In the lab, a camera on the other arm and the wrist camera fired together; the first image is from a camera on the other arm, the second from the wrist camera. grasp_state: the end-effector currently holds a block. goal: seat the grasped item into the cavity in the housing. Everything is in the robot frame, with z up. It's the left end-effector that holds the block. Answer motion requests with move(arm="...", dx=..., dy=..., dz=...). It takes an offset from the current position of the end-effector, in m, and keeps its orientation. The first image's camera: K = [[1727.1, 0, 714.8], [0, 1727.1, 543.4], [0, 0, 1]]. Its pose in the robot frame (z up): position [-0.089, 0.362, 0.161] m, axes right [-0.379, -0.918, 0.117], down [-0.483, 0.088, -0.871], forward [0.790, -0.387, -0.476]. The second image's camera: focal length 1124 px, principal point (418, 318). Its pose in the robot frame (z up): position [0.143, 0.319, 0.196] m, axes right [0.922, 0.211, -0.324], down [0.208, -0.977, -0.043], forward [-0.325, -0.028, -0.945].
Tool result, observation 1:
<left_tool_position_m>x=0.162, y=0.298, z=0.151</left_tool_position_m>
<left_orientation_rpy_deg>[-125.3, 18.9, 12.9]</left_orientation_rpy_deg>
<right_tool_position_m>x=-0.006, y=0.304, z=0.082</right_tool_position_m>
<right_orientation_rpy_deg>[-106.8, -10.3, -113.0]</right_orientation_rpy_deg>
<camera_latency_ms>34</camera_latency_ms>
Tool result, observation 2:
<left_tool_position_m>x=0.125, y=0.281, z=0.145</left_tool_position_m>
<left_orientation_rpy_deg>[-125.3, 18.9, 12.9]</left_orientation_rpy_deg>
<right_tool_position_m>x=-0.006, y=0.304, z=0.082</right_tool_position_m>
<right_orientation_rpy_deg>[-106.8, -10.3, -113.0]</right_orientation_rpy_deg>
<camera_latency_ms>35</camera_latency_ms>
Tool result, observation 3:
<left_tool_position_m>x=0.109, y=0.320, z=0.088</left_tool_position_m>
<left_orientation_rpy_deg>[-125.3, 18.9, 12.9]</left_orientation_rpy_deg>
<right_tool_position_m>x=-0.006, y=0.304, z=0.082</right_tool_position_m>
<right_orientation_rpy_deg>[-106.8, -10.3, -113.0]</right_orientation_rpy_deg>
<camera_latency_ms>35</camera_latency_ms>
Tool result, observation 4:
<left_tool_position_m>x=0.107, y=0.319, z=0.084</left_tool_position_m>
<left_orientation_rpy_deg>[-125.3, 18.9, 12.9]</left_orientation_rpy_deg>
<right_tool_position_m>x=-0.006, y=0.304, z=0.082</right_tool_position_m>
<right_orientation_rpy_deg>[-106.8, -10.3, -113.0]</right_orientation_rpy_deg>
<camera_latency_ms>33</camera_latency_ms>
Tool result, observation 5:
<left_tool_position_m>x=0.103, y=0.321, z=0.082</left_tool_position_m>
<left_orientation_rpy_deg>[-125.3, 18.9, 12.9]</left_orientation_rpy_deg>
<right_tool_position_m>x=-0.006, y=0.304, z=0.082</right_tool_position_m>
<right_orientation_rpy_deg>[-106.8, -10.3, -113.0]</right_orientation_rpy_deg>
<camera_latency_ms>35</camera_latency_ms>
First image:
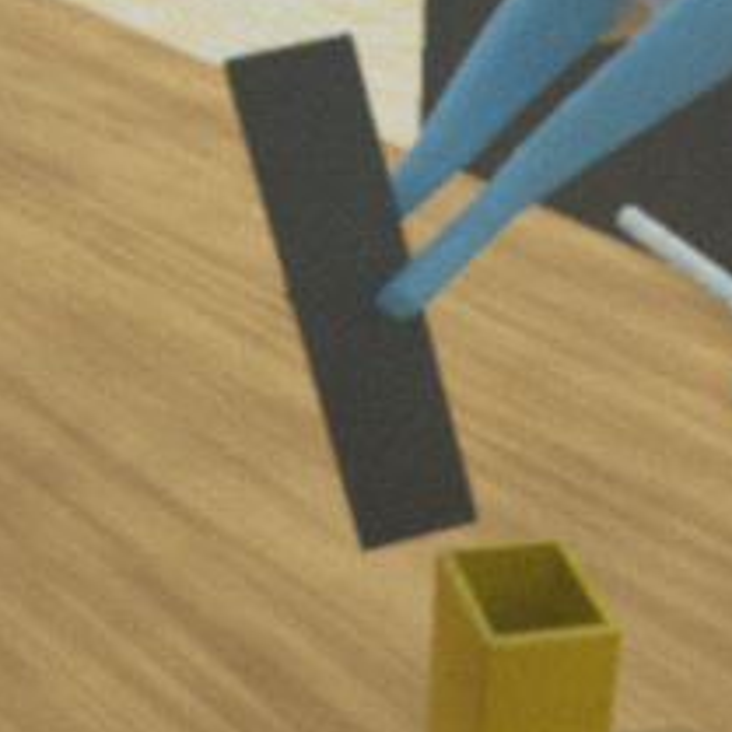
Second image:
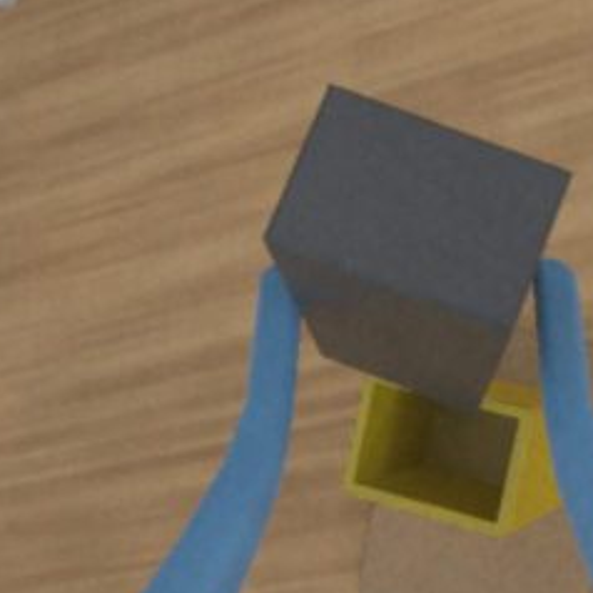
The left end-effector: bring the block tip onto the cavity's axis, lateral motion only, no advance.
move(arm="left", dx=0.002, dy=-0.016, dz=0.000)

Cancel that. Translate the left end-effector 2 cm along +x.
move(arm="left", dx=0.020, dy=0.000, dz=0.000)

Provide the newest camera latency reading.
35 ms

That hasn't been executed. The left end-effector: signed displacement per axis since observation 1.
x=-0.059, y=0.023, z=-0.069
